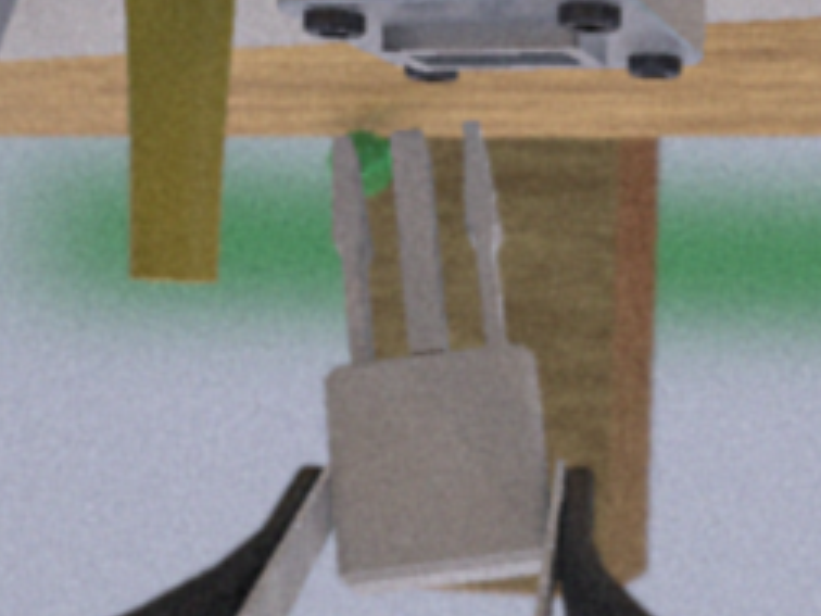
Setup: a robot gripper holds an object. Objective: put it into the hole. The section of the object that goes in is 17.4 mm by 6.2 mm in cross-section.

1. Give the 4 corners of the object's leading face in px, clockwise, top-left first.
(332, 136), (479, 119), (484, 145), (343, 161)
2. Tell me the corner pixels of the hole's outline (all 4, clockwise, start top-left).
(404, 55), (565, 52), (585, 64), (429, 67)
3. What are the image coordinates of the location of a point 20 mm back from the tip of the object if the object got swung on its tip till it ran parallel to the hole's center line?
(405, 325)
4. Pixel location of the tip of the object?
(410, 140)
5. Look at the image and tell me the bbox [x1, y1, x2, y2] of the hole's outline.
[404, 52, 585, 67]
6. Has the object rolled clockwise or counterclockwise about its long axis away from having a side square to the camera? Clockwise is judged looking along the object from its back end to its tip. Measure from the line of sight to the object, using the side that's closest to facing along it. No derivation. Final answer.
counterclockwise
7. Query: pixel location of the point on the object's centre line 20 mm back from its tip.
(426, 313)
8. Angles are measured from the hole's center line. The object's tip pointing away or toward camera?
away
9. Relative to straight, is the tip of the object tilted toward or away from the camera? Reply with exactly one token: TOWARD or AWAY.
AWAY
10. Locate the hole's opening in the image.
(495, 59)
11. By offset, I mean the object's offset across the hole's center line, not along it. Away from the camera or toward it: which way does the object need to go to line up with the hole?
toward
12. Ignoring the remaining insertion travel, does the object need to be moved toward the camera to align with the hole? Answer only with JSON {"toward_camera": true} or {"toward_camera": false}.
{"toward_camera": true}
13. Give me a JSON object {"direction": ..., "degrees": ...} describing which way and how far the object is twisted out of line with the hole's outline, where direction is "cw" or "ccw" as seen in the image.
{"direction": "cw", "degrees": 16}
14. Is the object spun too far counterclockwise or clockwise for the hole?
Clockwise
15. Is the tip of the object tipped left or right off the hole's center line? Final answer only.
left
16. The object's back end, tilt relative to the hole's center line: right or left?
right
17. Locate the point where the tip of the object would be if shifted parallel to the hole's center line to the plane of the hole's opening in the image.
(412, 60)
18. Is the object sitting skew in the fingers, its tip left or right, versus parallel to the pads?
left
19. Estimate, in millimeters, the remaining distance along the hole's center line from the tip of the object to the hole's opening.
9 mm
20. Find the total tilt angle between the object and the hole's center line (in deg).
20
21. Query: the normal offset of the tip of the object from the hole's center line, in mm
9
